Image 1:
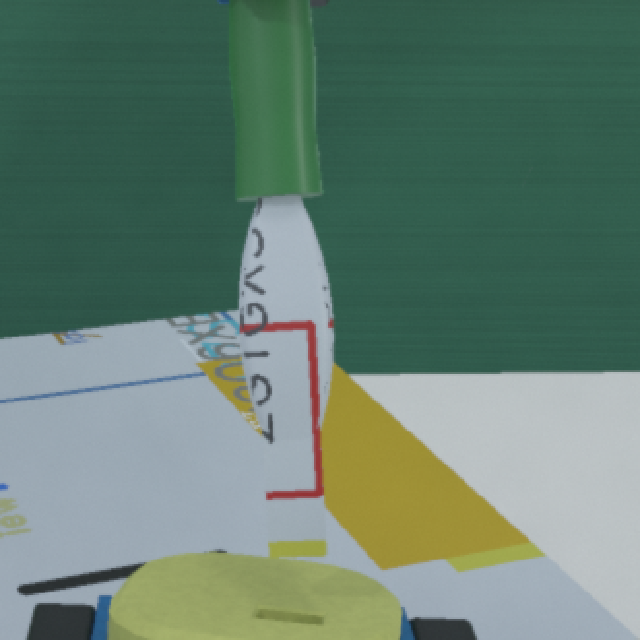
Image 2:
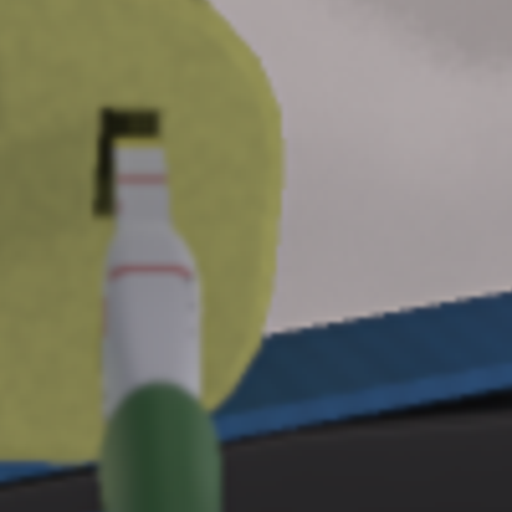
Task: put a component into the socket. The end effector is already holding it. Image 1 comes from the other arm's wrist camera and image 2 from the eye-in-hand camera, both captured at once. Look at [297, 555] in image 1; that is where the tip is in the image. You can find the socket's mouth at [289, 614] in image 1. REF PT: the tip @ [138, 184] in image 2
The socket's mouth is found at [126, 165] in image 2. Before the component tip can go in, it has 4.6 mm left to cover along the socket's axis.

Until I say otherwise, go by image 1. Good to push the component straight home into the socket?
No. Tilt the component's rear end 7.1 deg to the right and 8.0 deg toward the viewer, pivoting on its tip. Turn it 4.9 deg clockwise, as seen from its rear end. Then slide it straight in.
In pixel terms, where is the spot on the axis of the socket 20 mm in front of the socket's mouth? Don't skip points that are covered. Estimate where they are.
[308, 351]
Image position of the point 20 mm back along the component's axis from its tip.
[283, 286]
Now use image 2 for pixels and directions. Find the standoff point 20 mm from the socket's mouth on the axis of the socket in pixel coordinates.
[211, 293]
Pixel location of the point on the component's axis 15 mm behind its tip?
[149, 329]
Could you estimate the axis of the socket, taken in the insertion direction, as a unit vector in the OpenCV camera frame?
[-0.10, -0.19, 0.98]
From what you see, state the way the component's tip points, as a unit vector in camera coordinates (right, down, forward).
[0.04, -0.31, 0.95]
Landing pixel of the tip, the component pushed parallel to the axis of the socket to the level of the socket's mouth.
[120, 158]
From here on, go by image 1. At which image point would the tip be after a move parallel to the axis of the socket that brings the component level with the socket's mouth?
[293, 614]
